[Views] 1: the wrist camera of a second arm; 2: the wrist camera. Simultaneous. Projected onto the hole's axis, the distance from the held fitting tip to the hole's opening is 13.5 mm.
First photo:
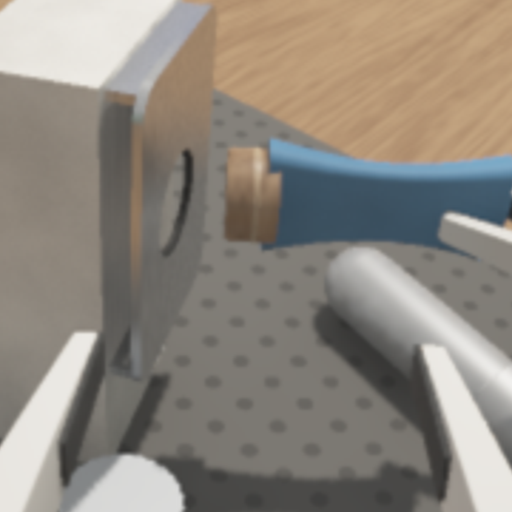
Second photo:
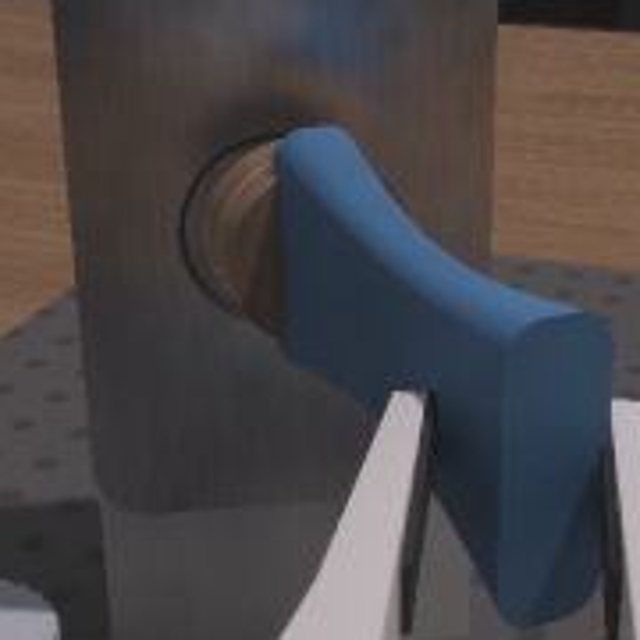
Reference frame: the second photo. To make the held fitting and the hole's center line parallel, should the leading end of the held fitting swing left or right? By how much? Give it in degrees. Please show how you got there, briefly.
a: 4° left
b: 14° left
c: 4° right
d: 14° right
Leading end at [290, 223]
50 mm back along its center line: [437, 363]
If it were straight, that would be at [325, 380]
The difference has a component of 113.6 px right
At about 9.13 px/mm, that's 113.6 / 9.13 = 12.4 mm
Its tail end leans asin(12.4 / 50) = 14° that way, so its leading end points left
Answer: d
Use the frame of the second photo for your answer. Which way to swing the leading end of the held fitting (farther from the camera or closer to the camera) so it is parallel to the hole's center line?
farther
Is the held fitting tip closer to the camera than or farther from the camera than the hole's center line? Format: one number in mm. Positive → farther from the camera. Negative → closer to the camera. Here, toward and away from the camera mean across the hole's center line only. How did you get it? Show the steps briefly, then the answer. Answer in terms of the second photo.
The second photo: leading end at [290, 223], hole at [284, 232]
The first photo: leading end at [225, 193], hole at [177, 203]
Let g be the gap along the axis, d the offset away from the second photo's camera, and s the offset to the right in the second photo
s ≈ 1.2 mm
In the second photo it looks -1.1 mm out along the axis: 0.35 g + 0.94 d - 0.01 s = -1.1
In the first photo it looks 12.3 mm out along the axis: 0.97 g + 0.17 d + 0.16 s = 12.3
Solving: g = 13.6 mm, d = -6.2 mm
Answer: -6.2
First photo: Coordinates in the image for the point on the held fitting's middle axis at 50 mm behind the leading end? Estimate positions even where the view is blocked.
[406, 204]
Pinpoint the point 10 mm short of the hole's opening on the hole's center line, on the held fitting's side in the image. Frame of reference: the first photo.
[211, 210]
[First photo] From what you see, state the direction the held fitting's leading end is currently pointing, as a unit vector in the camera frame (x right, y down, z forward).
[-1.00, -0.05, -0.04]
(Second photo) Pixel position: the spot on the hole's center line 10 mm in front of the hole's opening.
[289, 257]
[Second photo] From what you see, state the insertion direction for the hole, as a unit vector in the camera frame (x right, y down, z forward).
[-0.20, -0.38, 0.90]
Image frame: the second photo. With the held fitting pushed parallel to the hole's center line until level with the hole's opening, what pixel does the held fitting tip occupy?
[283, 192]
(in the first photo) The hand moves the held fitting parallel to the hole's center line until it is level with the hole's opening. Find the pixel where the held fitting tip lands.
[178, 184]
